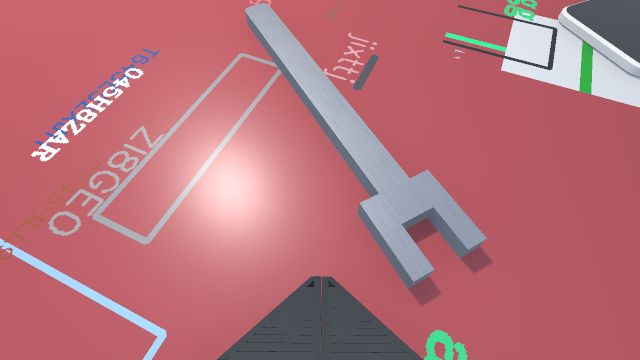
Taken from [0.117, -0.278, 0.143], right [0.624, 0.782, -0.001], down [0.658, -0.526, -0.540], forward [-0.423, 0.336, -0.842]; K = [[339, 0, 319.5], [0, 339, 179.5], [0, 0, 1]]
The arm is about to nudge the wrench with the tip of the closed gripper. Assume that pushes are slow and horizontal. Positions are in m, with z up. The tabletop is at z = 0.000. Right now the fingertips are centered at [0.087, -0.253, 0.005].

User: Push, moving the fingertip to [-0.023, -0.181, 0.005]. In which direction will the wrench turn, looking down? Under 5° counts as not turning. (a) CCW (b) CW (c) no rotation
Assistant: b
